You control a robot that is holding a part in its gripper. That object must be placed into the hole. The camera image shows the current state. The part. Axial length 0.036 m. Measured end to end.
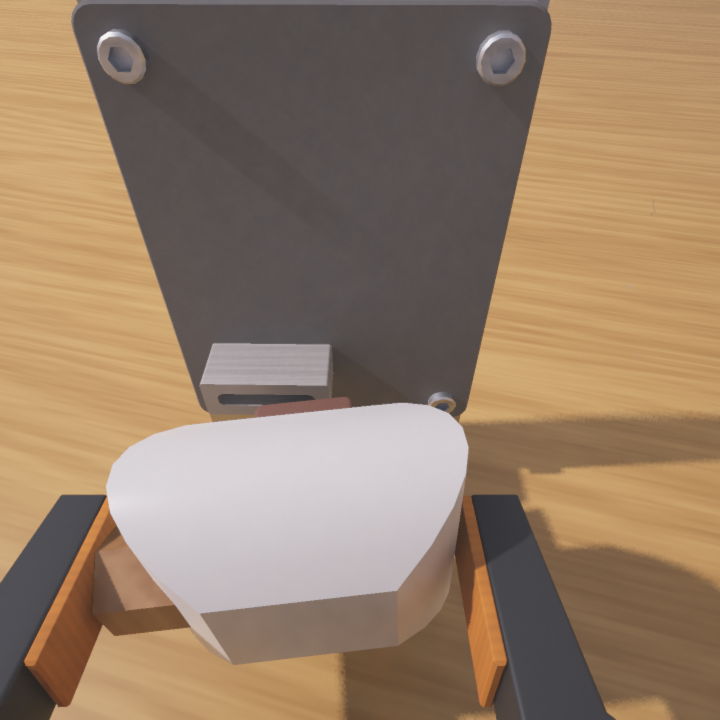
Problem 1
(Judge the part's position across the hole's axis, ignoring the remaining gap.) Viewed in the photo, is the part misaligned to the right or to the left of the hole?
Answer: Right

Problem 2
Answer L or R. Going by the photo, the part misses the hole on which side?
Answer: R

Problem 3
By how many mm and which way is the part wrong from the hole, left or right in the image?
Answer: 7 mm right

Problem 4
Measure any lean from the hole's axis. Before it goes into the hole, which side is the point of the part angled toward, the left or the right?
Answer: It's angled toward the left.

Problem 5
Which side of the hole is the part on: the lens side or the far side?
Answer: the lens side

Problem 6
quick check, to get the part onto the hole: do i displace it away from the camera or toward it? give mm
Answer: away from the camera, 3 mm

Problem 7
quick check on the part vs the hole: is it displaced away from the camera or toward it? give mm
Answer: toward the camera, 3 mm

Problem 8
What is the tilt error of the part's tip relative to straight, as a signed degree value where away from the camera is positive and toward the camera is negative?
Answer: +3°

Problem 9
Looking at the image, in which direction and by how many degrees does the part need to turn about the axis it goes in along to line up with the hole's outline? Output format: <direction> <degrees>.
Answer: clockwise 3

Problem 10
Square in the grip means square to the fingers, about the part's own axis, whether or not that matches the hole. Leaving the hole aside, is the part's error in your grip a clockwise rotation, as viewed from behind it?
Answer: No

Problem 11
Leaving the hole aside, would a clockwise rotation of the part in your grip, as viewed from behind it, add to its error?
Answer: No

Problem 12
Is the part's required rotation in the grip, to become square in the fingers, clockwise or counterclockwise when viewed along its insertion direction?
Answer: Clockwise
